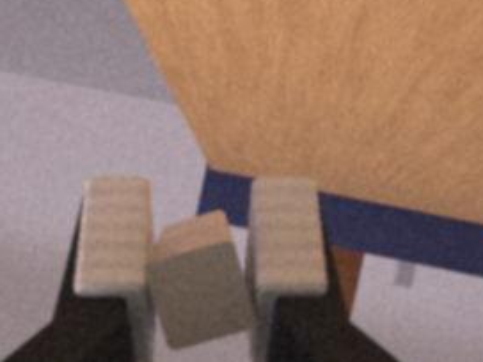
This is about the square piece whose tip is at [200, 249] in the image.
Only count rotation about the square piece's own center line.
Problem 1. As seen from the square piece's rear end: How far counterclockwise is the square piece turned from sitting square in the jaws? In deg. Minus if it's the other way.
16
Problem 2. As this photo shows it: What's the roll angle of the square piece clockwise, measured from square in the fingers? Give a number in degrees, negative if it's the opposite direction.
-16
